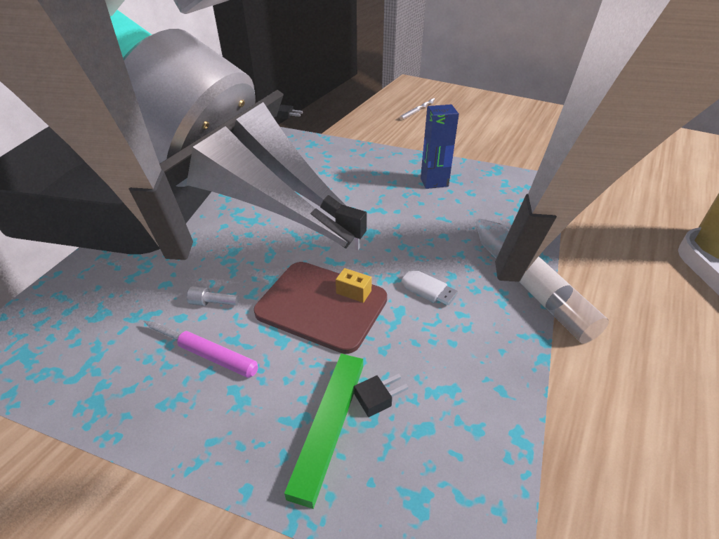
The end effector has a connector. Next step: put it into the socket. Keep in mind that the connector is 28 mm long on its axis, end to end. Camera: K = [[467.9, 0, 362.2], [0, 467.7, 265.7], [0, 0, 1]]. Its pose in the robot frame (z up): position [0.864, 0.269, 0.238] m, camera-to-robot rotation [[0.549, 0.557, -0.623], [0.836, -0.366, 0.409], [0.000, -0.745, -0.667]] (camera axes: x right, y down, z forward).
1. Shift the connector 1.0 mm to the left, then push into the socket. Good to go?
No. That move goes the wrong way. Tilt the connector's back end 2° away from the viewer, pivoting on its tip. Shift the connector 1.0 mm to the right. Then push it straight in.
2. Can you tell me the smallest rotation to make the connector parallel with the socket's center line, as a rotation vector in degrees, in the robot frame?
[-1, -2, 0]
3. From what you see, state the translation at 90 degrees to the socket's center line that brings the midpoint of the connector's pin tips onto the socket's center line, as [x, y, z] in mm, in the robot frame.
[0.9, 0.6, 0.0]
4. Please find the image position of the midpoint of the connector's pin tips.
(351, 246)
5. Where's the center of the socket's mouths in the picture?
(353, 277)
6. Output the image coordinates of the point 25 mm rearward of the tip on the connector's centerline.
(351, 216)
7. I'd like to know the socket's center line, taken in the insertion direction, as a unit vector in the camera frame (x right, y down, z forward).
[0.00, 0.75, 0.67]
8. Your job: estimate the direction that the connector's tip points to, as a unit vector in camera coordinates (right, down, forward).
[0.00, 0.72, 0.70]
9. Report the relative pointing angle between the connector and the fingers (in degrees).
65°
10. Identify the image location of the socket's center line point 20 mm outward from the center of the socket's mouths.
(353, 255)
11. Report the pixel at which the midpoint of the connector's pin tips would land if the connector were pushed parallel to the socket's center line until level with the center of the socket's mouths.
(352, 277)
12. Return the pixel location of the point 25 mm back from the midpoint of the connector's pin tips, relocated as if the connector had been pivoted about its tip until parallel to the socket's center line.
(350, 215)
